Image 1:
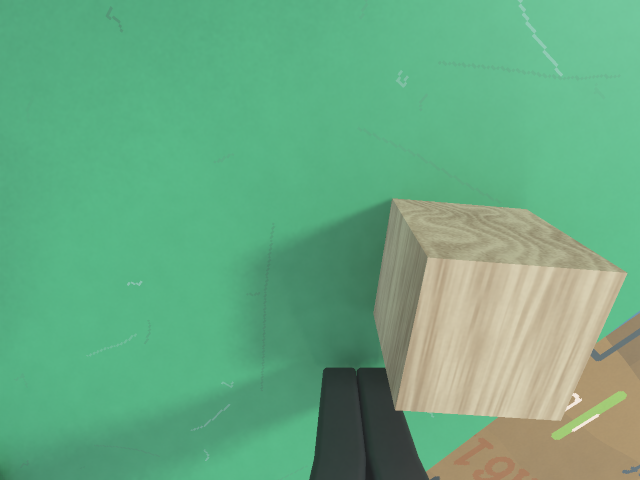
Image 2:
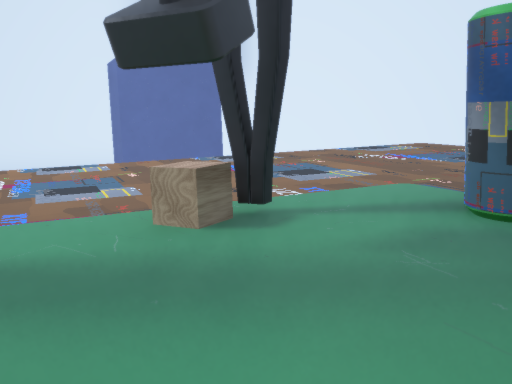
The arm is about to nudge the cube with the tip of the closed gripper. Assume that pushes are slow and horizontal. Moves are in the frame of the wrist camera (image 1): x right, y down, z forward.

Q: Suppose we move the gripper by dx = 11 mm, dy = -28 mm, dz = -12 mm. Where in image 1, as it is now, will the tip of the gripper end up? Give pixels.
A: (403, 290)

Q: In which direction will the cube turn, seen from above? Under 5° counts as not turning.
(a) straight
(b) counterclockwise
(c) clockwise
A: c
